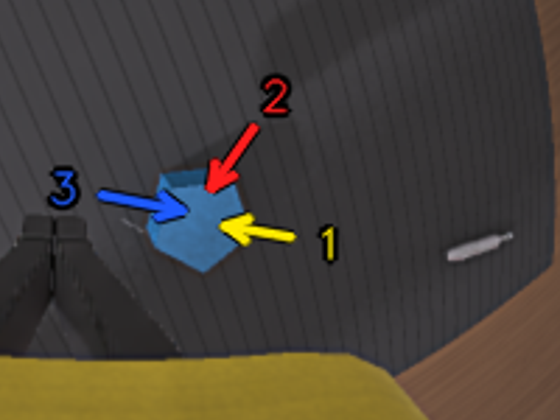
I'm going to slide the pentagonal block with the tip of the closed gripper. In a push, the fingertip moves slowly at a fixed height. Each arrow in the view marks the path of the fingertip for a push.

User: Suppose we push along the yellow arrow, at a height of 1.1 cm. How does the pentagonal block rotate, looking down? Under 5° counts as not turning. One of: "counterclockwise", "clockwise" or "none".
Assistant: none
